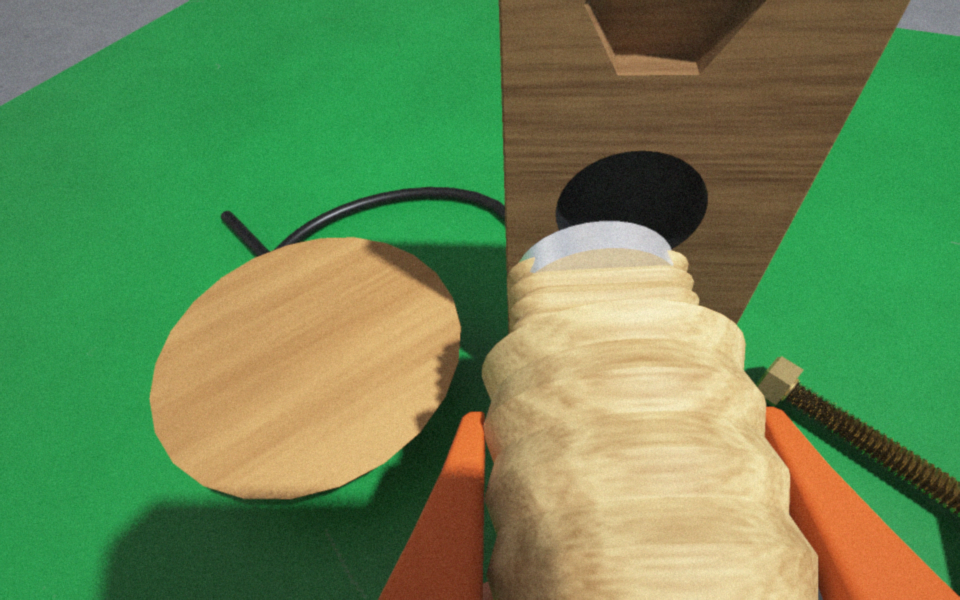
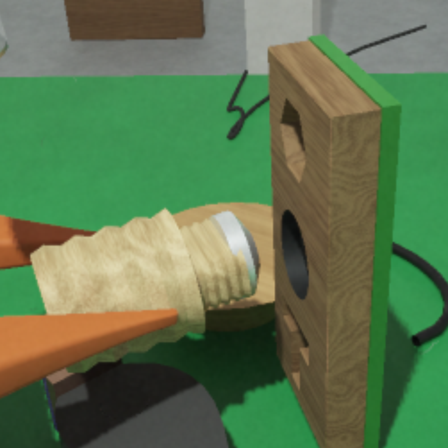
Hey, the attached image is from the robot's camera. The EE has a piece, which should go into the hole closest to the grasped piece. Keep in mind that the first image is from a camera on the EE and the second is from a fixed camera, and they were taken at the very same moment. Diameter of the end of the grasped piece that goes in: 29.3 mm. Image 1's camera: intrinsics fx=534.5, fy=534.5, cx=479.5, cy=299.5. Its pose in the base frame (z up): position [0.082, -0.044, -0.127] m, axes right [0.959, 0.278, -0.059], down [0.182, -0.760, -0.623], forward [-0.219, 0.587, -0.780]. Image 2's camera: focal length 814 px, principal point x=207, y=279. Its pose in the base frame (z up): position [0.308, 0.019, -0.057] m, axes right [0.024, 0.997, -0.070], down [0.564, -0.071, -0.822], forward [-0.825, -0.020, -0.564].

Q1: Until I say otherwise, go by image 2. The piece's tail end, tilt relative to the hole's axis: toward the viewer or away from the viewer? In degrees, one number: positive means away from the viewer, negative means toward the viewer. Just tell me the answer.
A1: -2
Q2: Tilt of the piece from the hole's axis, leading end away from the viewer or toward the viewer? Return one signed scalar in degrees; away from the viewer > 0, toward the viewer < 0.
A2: +2
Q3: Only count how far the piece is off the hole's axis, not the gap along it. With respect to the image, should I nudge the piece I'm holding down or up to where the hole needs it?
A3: down
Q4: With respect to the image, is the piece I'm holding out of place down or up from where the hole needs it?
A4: up
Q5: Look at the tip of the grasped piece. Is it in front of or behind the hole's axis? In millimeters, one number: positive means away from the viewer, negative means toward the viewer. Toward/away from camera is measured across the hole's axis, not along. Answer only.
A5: +7.4
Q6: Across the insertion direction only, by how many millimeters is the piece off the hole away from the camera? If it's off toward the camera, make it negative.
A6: +7.4 mm
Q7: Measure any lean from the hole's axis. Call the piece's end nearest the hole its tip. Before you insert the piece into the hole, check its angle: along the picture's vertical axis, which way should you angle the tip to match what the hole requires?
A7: Down
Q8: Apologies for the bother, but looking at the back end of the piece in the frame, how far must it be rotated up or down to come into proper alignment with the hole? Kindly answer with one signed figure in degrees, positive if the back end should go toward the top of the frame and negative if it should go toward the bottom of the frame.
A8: +7°
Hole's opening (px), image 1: x=629, y=212
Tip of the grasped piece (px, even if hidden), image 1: x=589, y=257
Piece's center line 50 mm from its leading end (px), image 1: x=636, y=535
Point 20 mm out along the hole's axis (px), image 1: x=638, y=287
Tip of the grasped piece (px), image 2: x=251, y=249
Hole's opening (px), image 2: x=294, y=254
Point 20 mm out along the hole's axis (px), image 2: x=235, y=265
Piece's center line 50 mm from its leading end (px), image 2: x=108, y=294
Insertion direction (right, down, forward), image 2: [0.97, -0.18, 0.14]
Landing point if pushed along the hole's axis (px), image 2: x=286, y=243
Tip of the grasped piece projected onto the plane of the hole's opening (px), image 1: x=587, y=213
